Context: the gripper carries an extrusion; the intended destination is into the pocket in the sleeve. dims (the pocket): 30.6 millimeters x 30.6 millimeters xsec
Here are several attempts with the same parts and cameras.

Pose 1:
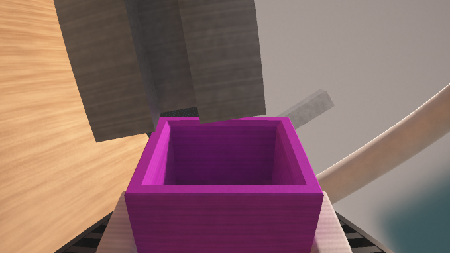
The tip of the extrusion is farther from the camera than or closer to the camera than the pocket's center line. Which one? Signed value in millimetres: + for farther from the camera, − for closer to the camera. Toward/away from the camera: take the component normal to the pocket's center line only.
-4.4
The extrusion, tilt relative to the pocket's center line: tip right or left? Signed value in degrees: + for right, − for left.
8
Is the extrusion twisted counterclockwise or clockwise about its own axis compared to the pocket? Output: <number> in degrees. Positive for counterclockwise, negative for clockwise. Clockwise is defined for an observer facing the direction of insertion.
3
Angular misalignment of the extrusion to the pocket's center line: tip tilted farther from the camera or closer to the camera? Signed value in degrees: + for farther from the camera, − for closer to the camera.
1
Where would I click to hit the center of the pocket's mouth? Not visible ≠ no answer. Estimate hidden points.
(224, 146)
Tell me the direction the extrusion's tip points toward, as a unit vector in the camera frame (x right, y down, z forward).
[0.14, 0.81, 0.57]

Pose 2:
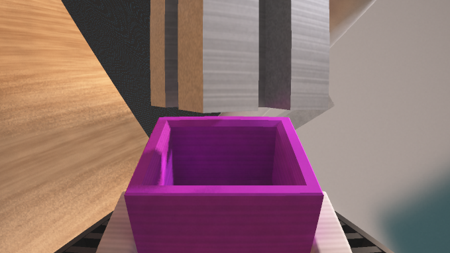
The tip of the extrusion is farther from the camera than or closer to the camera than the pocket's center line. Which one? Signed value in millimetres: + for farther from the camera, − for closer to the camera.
0.1
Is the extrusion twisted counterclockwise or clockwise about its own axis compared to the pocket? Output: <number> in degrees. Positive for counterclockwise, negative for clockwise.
30
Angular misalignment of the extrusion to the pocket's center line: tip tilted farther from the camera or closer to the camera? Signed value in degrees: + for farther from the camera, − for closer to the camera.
-17
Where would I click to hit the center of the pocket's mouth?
(224, 146)
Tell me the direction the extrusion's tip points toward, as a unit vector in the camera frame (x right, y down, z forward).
[0.00, 0.96, 0.29]
